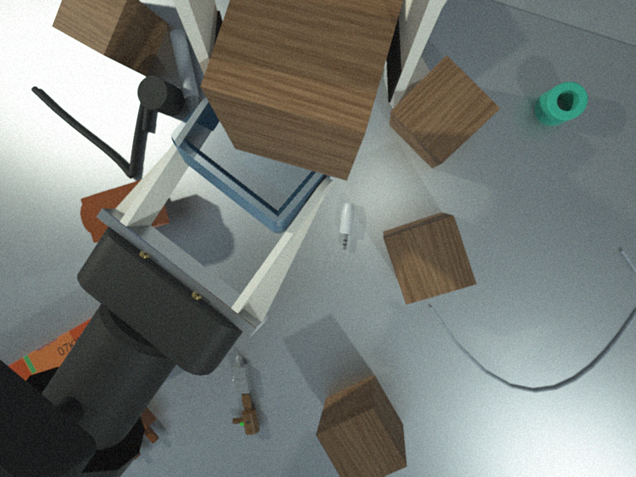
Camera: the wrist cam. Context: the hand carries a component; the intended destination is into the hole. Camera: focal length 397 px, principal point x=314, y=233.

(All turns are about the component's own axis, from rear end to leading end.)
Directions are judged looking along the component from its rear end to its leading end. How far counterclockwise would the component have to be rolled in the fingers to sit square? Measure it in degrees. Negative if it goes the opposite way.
15.5
